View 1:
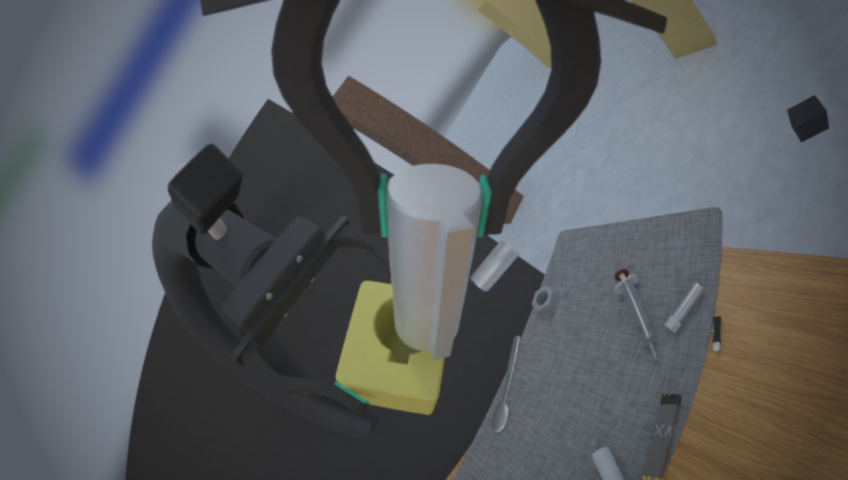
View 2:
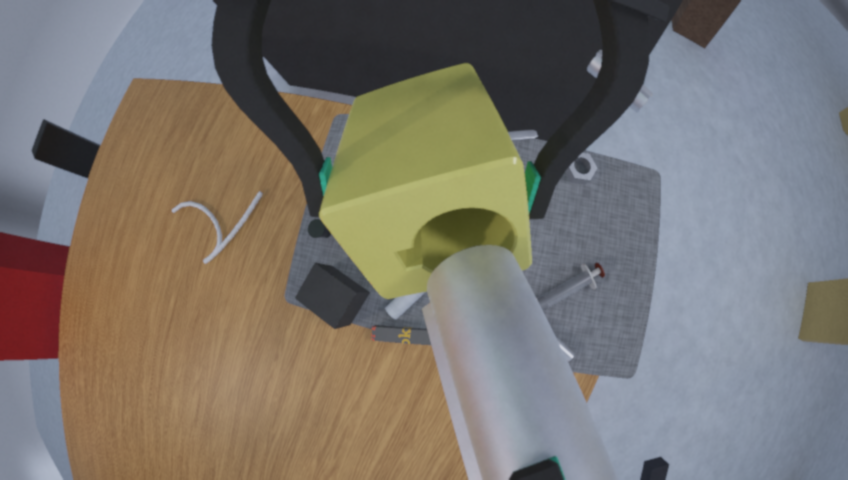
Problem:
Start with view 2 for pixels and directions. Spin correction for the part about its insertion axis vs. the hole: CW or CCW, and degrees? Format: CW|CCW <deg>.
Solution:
CW 28

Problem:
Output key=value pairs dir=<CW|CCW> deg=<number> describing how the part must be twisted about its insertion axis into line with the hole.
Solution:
dir=CW deg=28

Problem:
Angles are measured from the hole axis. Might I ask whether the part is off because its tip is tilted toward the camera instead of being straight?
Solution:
No

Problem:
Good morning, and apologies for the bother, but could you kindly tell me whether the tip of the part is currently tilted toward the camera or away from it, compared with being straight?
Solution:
Away

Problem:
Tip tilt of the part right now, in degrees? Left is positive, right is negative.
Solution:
+11°

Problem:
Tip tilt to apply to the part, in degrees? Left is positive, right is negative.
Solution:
-11°

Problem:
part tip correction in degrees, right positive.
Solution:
11

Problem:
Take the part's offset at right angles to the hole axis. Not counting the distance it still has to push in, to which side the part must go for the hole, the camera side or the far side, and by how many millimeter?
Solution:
To the camera side, 11.7 mm.

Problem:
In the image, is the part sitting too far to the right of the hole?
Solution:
Yes

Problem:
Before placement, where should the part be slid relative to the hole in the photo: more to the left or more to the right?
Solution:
It should be slid more to the left.
